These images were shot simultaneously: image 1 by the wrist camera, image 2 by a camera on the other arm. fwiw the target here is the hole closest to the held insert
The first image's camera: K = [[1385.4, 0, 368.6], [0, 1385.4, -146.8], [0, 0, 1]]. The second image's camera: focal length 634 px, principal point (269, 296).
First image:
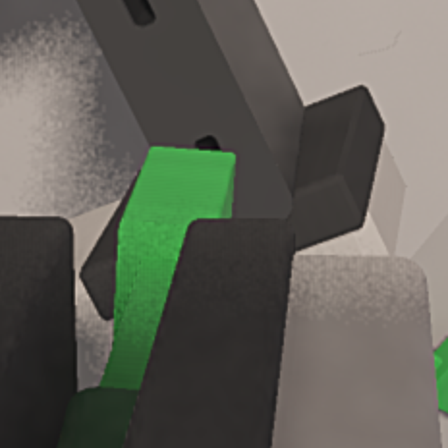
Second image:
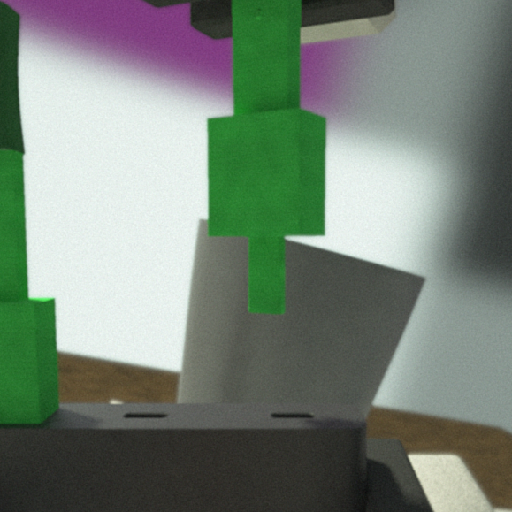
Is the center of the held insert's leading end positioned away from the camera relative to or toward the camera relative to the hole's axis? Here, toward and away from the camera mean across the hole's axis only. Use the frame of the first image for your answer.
Toward
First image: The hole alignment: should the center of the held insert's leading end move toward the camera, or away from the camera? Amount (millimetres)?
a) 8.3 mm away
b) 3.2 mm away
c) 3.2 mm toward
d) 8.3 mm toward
b
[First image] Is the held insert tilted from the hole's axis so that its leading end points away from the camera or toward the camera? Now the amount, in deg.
0°
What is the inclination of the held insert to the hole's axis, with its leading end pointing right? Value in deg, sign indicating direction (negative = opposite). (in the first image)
0
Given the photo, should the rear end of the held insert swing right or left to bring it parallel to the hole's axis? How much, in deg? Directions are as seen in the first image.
0°
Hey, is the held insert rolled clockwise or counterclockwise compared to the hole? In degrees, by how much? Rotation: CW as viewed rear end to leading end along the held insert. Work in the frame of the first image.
29° clockwise
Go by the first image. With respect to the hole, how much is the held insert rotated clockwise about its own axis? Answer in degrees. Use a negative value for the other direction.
29
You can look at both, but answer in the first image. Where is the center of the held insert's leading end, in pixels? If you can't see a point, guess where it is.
(200, 176)
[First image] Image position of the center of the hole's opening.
(213, 161)
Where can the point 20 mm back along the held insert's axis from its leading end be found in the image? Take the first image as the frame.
(166, 296)
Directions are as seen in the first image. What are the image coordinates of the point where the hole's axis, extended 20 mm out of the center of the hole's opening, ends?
(185, 264)
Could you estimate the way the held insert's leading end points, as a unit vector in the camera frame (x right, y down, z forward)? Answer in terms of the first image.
[0.00, -0.17, 0.98]
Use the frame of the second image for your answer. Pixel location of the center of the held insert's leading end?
(266, 312)
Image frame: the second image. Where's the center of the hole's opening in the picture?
(293, 415)
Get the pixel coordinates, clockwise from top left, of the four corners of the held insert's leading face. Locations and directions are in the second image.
(247, 312), (253, 311), (286, 313), (280, 314)
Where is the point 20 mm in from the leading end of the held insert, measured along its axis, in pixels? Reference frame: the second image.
(266, 128)
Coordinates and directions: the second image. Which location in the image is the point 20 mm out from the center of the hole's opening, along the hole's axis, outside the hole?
(293, 232)
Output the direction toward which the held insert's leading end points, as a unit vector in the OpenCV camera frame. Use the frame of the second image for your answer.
[0.00, 1.00, 0.10]
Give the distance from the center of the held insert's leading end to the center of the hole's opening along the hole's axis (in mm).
11.2
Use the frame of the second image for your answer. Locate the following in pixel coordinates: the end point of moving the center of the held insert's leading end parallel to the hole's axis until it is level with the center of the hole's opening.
(266, 411)
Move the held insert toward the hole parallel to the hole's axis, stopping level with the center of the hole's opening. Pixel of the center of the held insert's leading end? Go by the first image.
(215, 126)
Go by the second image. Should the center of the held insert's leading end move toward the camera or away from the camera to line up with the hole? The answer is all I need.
Toward
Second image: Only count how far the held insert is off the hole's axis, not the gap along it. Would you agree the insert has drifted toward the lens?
No
